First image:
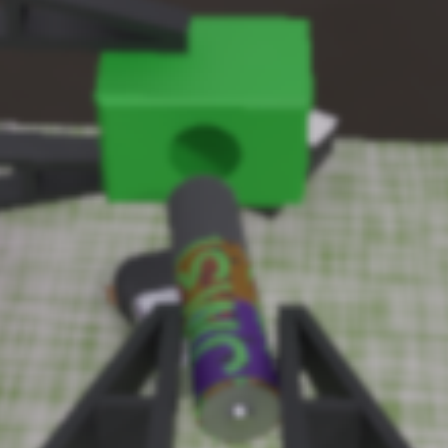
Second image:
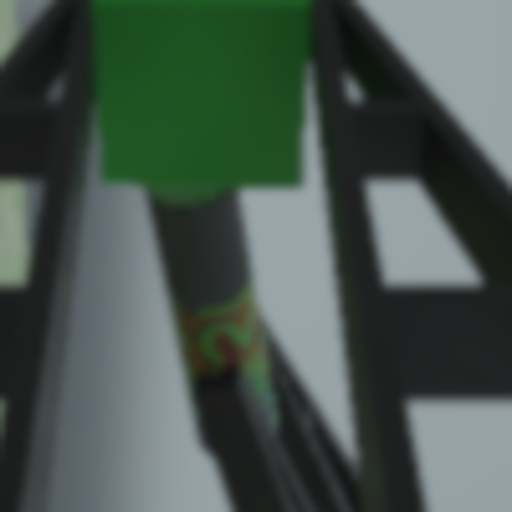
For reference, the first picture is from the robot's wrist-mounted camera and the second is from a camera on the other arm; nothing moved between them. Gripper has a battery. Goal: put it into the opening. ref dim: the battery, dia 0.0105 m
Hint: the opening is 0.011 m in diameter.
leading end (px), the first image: (201, 204)
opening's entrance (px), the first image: (205, 154)
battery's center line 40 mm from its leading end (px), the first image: (236, 391)
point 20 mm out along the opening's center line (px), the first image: (201, 247)
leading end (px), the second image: (189, 176)
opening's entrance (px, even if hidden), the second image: (212, 111)
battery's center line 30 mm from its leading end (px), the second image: (223, 358)
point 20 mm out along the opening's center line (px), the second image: (212, 260)
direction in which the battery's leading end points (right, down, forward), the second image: [-0.13, -0.80, -0.58]
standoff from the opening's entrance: 8.3 mm
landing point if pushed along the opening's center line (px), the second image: (189, 112)
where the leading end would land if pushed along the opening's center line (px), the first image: (202, 168)
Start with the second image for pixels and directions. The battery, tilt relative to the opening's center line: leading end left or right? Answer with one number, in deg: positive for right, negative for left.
-8
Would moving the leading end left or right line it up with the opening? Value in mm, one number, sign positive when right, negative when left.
2.6
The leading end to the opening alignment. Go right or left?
right
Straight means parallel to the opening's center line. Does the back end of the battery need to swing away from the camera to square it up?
No
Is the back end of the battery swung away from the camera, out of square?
Yes
